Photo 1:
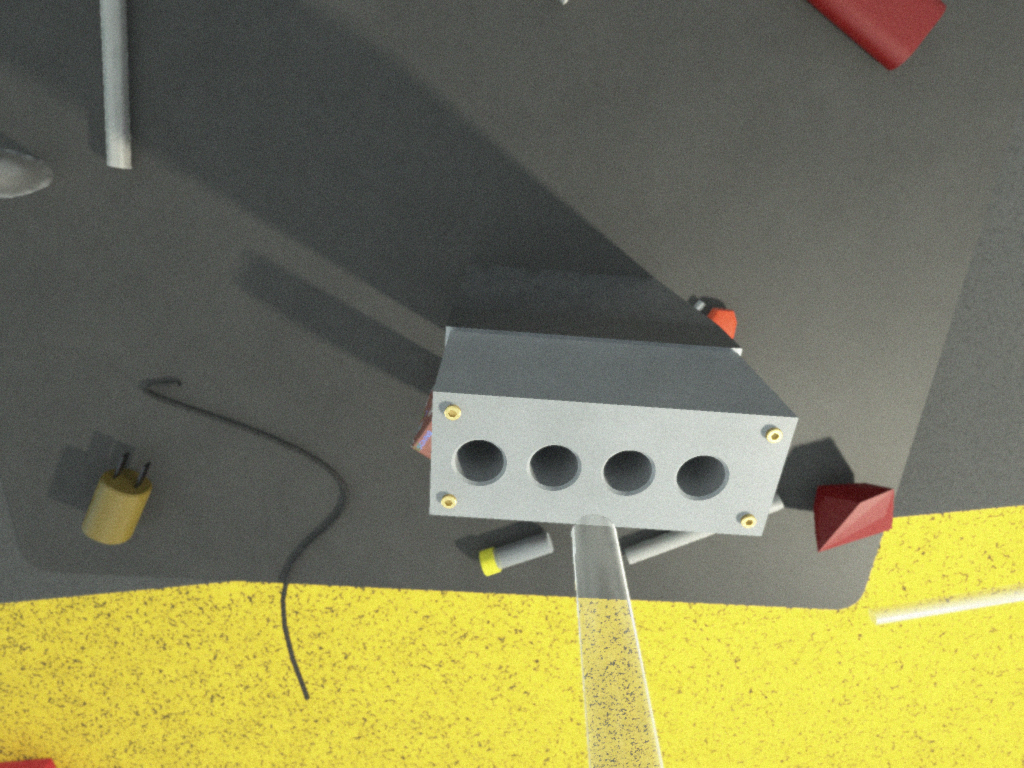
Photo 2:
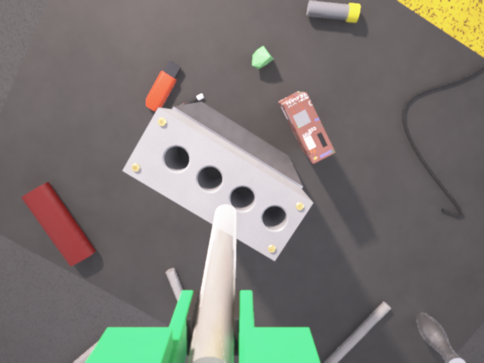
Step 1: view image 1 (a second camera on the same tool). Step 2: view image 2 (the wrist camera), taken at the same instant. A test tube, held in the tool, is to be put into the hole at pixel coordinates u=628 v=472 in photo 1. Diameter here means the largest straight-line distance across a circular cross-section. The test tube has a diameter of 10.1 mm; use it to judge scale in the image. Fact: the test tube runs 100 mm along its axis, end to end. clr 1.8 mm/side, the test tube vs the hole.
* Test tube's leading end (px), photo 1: [593, 531]
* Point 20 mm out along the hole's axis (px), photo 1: [642, 516]
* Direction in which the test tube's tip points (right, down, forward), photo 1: [0.05, -0.33, 0.94]
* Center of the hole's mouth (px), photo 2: [209, 179]
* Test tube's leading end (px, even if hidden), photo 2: [225, 213]
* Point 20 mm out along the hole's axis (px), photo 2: [206, 185]
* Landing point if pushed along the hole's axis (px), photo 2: [228, 199]
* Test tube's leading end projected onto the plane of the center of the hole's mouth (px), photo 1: [578, 456]
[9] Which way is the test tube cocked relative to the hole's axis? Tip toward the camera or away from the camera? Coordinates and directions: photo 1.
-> Away
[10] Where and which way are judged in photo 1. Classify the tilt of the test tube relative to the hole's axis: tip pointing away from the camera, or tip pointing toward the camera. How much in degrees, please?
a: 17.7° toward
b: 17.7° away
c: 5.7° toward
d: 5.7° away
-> d
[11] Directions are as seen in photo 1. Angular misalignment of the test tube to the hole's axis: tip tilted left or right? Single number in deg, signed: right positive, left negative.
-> 1.4
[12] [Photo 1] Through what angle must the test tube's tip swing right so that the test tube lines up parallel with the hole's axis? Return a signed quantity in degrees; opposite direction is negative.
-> -1.4
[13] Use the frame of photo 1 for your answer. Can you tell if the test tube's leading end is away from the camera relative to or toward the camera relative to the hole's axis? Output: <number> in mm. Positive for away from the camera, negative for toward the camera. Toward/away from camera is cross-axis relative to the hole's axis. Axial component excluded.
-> -9
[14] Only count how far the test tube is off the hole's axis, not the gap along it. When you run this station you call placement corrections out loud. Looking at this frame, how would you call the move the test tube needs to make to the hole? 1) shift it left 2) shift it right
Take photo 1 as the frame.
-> 2
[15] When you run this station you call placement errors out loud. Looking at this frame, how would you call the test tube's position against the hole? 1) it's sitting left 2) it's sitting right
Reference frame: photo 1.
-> 1
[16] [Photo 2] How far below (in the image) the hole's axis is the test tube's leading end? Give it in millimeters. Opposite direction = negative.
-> 11
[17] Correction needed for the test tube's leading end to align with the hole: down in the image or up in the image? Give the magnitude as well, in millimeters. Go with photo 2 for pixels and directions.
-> Up, 11 mm
